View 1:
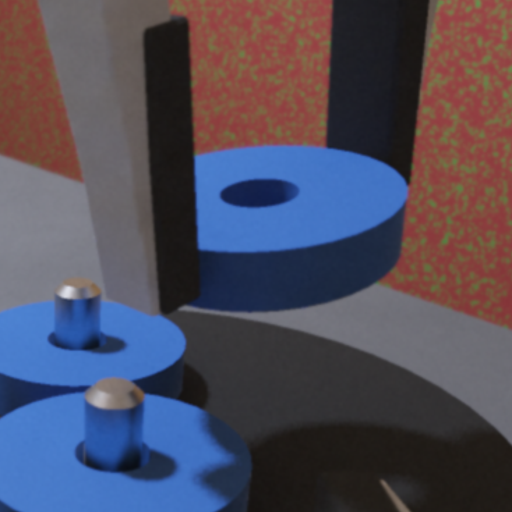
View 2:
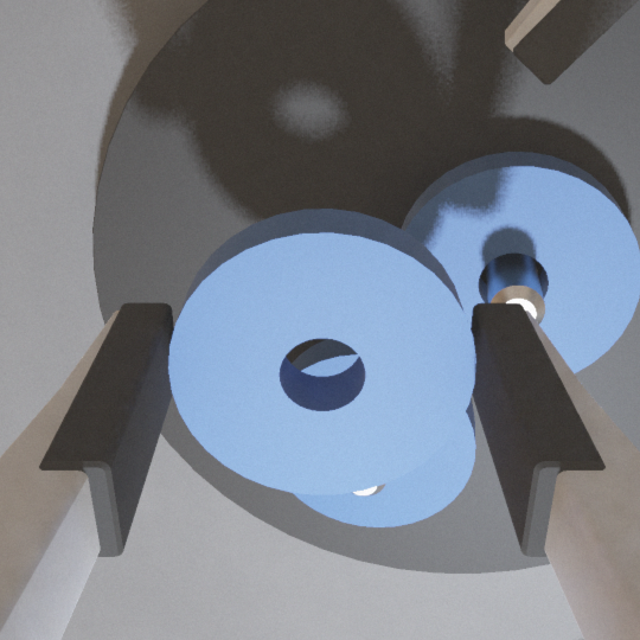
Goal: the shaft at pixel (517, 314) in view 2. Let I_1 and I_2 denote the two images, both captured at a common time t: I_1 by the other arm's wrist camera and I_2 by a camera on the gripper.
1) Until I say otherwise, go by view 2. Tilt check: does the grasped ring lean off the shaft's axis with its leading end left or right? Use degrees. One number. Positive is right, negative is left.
-9
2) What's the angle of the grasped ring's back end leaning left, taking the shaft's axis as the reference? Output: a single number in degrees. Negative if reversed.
-9
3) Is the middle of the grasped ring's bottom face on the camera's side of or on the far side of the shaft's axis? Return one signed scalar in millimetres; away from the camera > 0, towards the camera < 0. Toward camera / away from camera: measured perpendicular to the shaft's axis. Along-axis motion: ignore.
-0.1
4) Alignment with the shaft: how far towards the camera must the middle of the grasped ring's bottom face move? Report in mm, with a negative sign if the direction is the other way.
-0.1
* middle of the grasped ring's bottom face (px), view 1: (259, 249)
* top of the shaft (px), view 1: (114, 385)
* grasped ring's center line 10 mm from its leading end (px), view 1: (259, 193)
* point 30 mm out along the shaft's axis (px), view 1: (120, 198)
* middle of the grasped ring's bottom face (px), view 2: (322, 342)
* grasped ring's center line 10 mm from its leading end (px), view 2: (322, 375)
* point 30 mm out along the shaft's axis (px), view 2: (532, 411)
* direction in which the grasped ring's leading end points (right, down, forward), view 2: [0.00, -0.45, 0.89]
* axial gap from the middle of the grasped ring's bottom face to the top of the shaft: 16.2 mm
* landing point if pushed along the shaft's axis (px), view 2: (336, 298)
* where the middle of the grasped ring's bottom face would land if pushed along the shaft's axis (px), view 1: (249, 337)
